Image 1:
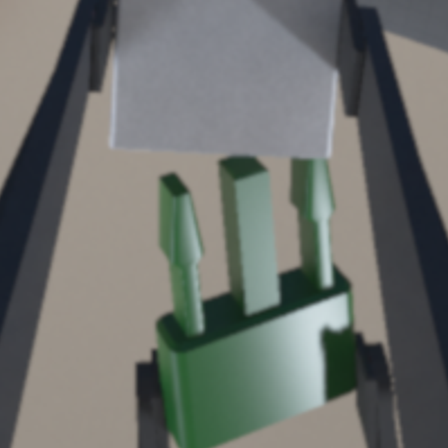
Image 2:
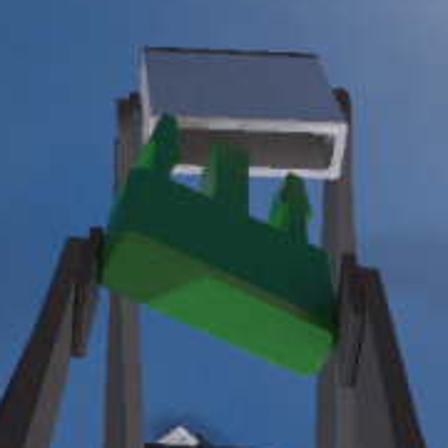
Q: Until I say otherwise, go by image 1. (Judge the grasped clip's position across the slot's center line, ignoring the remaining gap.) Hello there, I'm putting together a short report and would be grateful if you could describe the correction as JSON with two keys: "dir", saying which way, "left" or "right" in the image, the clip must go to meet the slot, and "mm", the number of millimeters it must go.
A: {"dir": "left", "mm": 4}

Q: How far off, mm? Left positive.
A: -4 mm

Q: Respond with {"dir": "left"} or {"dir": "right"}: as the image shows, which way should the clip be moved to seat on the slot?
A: {"dir": "left"}

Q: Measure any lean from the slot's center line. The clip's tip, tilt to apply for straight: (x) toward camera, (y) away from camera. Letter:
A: y

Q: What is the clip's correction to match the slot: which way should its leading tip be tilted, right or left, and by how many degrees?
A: Right, 8 degrees

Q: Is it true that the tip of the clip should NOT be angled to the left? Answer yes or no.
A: yes
